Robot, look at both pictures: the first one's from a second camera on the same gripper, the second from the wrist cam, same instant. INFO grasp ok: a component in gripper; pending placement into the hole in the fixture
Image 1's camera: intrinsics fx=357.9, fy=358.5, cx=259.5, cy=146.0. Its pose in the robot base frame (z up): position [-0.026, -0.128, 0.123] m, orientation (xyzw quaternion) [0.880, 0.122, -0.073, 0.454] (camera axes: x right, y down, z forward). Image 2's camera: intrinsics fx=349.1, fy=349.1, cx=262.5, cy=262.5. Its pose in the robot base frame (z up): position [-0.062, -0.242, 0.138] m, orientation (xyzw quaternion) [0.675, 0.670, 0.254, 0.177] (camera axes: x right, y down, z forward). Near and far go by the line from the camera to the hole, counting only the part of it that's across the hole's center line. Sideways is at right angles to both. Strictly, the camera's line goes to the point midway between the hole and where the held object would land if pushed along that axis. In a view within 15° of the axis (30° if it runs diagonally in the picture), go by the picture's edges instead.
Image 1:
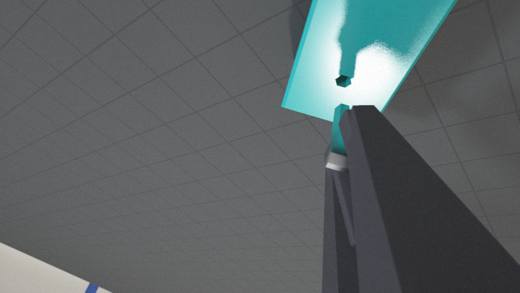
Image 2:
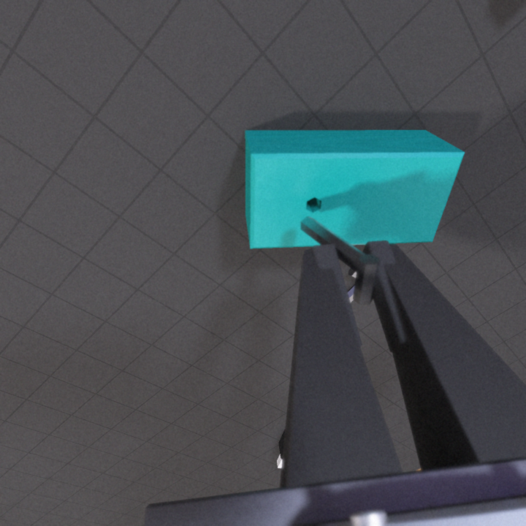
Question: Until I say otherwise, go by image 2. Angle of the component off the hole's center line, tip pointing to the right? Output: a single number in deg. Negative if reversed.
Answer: -19.7

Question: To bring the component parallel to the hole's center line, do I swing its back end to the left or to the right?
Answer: Left
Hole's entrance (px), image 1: [343, 81]
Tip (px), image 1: [342, 110]
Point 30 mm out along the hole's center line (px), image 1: [332, 151]
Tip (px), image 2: [306, 223]
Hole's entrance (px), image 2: [313, 205]
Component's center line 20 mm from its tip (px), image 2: [343, 250]
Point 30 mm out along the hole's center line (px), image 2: [337, 252]
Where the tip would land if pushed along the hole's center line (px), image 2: [301, 211]
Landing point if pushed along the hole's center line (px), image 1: [345, 92]
